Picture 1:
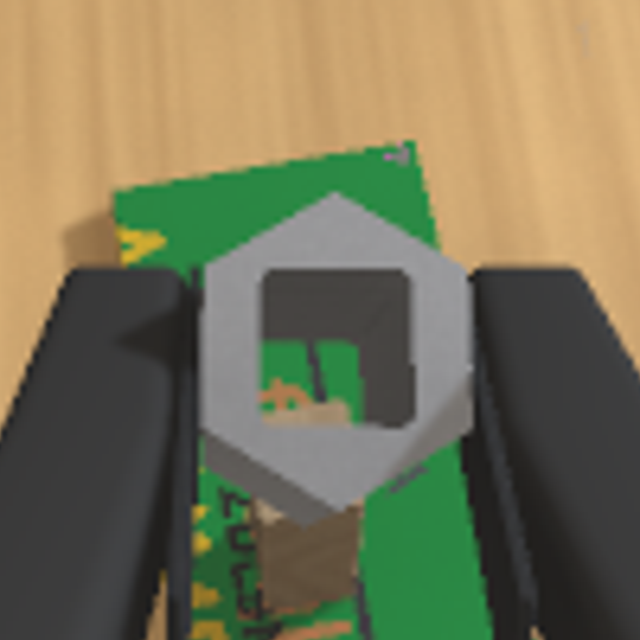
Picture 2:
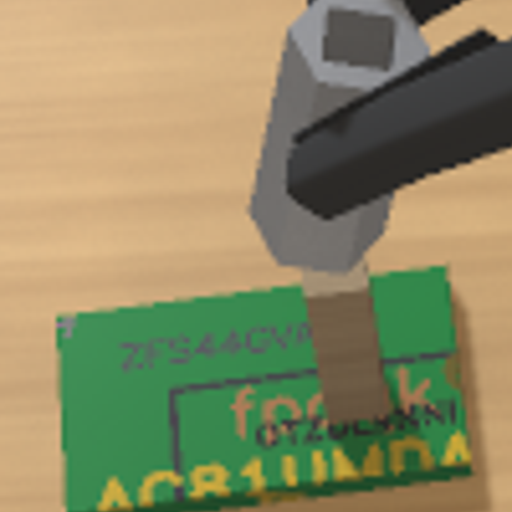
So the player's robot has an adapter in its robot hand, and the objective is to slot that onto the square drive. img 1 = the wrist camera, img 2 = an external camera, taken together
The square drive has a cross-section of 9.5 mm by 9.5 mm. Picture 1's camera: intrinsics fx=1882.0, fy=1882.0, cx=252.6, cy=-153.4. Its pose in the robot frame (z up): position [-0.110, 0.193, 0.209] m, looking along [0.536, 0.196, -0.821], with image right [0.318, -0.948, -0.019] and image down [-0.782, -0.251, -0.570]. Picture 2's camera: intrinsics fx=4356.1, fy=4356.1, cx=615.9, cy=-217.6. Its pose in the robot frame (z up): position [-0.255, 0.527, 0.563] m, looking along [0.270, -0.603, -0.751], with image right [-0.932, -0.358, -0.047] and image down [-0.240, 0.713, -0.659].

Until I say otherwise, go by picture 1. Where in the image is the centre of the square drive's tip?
x=304, y=459

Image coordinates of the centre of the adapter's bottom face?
x=302, y=403

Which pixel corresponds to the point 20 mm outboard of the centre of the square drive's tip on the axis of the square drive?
x=304, y=384

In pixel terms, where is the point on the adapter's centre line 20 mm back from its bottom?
x=316, y=380

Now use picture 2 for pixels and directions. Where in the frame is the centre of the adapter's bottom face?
x=316, y=223

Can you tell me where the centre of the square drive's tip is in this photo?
x=333, y=266

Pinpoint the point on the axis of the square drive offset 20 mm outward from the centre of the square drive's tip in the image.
x=320, y=186

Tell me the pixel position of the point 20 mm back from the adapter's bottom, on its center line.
x=336, y=138

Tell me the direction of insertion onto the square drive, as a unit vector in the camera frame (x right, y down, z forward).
[0.05, 0.66, 0.75]

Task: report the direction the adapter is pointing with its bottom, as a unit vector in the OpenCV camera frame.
[-0.19, 0.67, 0.71]

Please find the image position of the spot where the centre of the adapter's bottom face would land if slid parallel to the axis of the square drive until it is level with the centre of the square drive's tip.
x=323, y=267

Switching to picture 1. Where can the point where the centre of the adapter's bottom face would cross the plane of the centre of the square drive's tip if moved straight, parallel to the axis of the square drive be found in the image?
x=302, y=443

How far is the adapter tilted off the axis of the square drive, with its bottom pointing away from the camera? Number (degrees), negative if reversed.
13

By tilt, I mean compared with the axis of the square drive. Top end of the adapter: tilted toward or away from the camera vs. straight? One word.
toward

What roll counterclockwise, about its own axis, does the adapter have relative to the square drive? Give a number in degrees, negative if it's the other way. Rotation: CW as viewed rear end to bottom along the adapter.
-10

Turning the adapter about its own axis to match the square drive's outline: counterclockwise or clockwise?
Counterclockwise

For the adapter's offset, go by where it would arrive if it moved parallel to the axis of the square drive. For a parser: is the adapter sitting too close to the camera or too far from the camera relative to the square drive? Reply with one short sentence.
It is too far from the camera.

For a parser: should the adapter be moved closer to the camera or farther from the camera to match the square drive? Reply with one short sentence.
It should be moved closer to the camera.

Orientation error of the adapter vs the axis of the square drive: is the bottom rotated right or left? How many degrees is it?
Left, 3°

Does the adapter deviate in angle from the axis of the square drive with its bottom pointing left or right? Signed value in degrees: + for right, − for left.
-3

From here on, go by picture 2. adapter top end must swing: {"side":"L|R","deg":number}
{"side":"L","deg":14}
